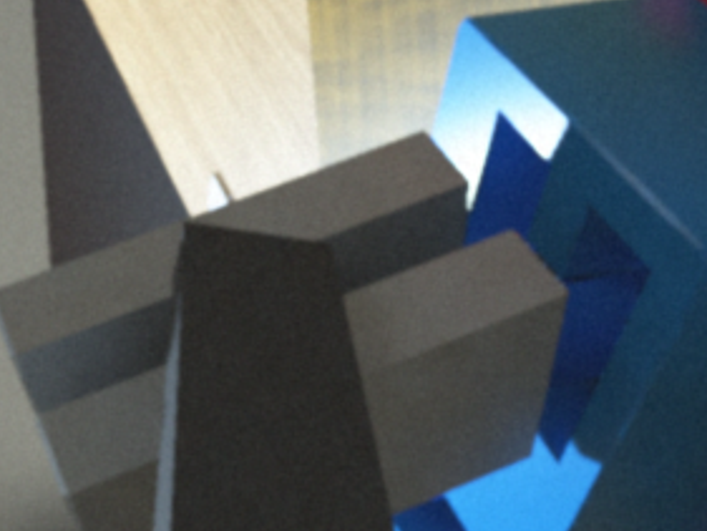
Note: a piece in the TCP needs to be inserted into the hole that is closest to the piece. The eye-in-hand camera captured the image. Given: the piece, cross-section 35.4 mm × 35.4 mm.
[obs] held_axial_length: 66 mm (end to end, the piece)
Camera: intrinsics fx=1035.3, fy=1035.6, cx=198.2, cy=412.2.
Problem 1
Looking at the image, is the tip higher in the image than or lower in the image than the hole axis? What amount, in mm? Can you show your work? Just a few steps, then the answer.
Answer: Tip at (483, 295), hole at (529, 289)
Gap along the axis ≈ 7.7 mm
Pushed straight in, it lands at (529, 286)
Its miss has a component of 3.1 px toward the top of the picture
Scale that way ≈ 6.86 px/mm
Offset = 3.1 / 6.86 = 0.5 mm
Answer: higher, 0.5 mm
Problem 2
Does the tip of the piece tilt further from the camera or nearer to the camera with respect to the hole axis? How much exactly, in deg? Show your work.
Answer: If it were straight, the piece would be seen about 60° from end-on
It's seen about 66° from end-on
Its tail end leans 66 - 60 = 6° further from the camera, so its tip points nearer to the camera
Answer: nearer, 6°
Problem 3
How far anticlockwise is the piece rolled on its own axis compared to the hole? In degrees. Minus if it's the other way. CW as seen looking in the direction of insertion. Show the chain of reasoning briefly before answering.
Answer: Across its tip, its midline runs from (424, 223) to (549, 377)
Matched to the hole, that would run from (424, 226) to (550, 375)
So it's rolled about 2° clockwise
Answer: -2
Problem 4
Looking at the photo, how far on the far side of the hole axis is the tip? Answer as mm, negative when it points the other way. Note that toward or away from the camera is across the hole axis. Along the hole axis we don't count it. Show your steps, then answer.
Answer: Tip at (483, 295), hole at (529, 289)
Gap along the axis ≈ 7.7 mm
Pushed straight in, it lands at (529, 286)
Its miss has a component of 0.7 px nearer to the camera
Scale that way ≈ 3.92 px/mm
Offset = 0.7 / 3.92 = 0.2 mm
Answer: -0.2
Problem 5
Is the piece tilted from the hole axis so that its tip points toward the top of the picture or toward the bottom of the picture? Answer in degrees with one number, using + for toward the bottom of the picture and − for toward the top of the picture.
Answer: -10
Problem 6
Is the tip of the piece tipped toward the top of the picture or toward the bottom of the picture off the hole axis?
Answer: up
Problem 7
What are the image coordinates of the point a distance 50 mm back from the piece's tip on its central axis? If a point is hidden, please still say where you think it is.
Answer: (161, 423)
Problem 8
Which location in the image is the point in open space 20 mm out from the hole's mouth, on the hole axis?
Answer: (406, 314)
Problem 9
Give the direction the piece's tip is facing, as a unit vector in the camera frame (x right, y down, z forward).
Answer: [0.92, -0.37, 0.12]
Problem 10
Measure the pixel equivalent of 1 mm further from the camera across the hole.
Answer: 3.9
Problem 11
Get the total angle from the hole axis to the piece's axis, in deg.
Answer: 12°
